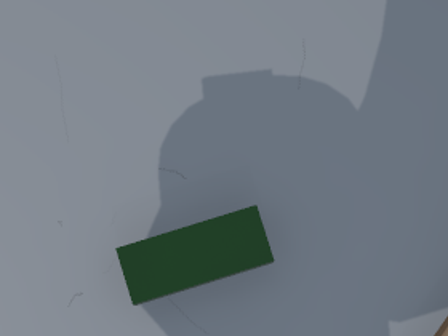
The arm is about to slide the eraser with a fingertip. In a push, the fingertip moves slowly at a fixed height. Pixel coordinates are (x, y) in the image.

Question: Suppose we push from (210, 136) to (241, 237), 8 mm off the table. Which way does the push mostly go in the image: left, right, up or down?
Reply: down

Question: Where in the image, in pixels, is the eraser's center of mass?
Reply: (195, 255)

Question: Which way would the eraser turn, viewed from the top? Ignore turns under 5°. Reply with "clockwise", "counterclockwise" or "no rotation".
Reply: clockwise
